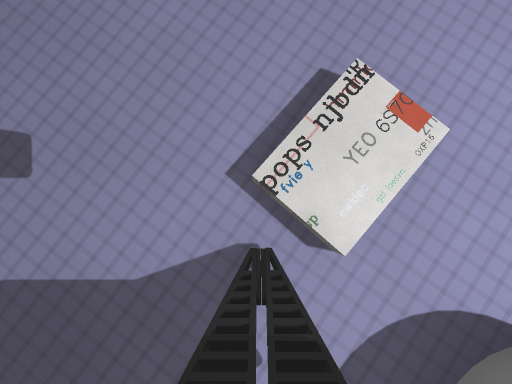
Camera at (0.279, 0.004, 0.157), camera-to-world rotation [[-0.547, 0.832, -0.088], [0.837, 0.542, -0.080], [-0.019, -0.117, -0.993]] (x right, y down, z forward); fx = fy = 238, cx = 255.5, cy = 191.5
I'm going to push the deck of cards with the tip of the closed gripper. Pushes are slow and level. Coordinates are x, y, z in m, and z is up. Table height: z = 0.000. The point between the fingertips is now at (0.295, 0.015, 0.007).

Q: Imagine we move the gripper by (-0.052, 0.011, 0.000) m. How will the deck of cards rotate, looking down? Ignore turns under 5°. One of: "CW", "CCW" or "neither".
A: neither
